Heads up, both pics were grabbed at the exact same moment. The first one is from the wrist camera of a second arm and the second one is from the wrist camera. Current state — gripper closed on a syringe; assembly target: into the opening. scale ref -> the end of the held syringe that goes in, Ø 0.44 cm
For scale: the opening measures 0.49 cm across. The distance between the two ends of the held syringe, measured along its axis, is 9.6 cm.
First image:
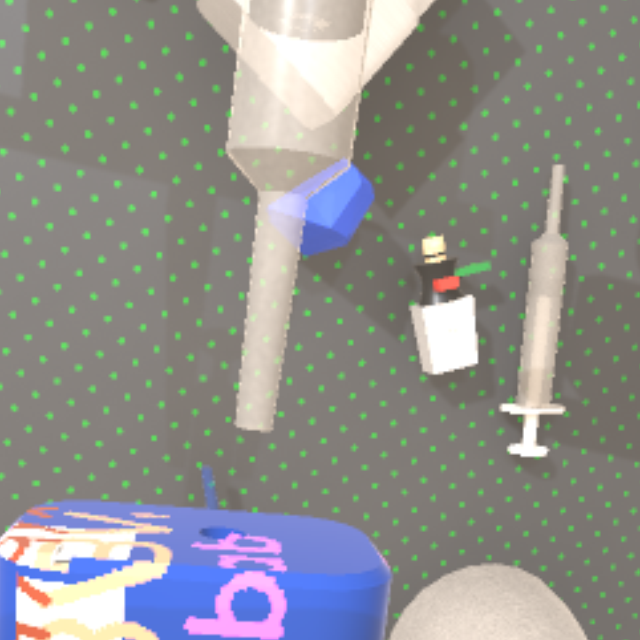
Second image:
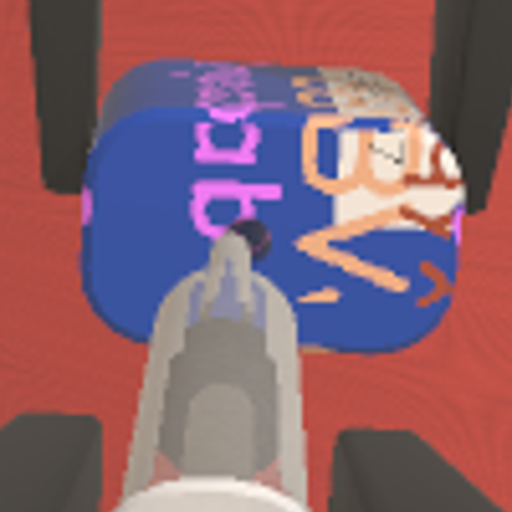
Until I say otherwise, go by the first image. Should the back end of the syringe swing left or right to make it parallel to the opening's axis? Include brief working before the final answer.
Tip at (253, 427)
30 mm back along its center line: (296, 93)
If it were straight, that would be at (282, 91)
The difference has a component of 14.7 px right
At about 11.3 px/mm, that's 14.7 / 11.3 = 1.3 mm
Its back end leans asin(1.3 / 30) = 2° that way, so its tip points left
=> left
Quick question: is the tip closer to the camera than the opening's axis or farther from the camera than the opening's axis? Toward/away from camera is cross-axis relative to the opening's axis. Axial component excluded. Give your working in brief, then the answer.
The first image: tip at (253, 427), opening at (222, 533)
The second image: tip at (230, 251), opening at (247, 241)
Let g be the gap along the axis, d the offset away from the first image's camera, and s the offset to the right in the first image
s ≈ 2.1 mm
In the first image it looks 10.3 mm out along the axis: 0.97 g + 0.25 d = 10.3
In the second image it looks 0.7 mm out along the axis: 0.26 g + 0.94 d - 0.23 s = 0.7
Solving: g = 11.1 mm, d = -1.8 mm
=> closer
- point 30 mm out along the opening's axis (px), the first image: (247, 222)
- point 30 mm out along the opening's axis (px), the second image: (260, 336)
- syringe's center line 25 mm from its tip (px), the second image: (225, 337)
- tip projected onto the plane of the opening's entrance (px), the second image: (227, 221)
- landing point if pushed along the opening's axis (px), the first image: (243, 539)
